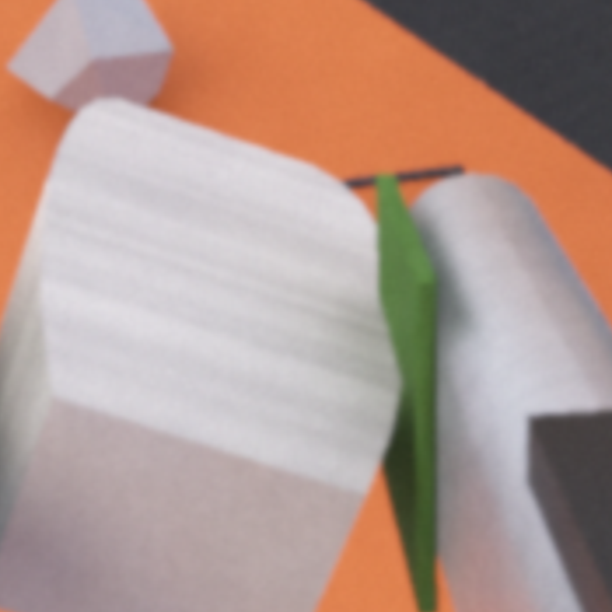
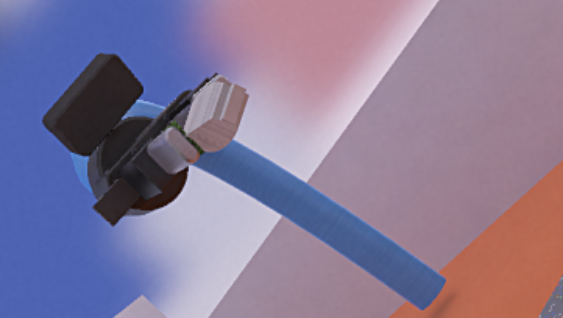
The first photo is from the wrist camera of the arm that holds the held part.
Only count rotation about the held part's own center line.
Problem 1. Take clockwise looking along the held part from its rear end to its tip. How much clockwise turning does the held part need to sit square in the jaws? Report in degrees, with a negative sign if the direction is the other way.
-23
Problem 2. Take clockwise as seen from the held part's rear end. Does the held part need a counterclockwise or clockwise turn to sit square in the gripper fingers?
Counterclockwise
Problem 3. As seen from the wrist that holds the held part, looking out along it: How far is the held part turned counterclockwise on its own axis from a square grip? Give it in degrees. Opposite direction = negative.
-23
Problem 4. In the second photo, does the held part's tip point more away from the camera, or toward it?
Toward
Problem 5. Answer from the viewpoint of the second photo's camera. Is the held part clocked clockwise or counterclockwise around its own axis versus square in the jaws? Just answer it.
Counterclockwise
